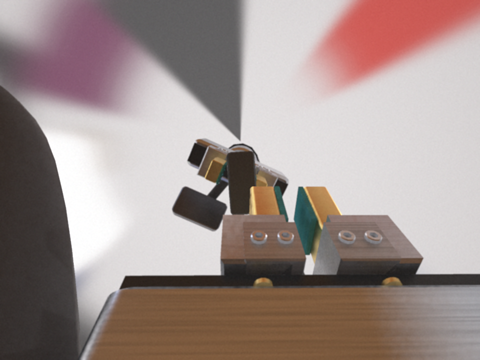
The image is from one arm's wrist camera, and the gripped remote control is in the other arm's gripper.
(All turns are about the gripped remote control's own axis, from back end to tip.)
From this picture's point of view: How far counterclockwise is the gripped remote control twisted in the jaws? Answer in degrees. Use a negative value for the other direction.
+27
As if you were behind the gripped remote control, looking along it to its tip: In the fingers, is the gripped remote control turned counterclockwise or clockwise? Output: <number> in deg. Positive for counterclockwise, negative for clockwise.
-27
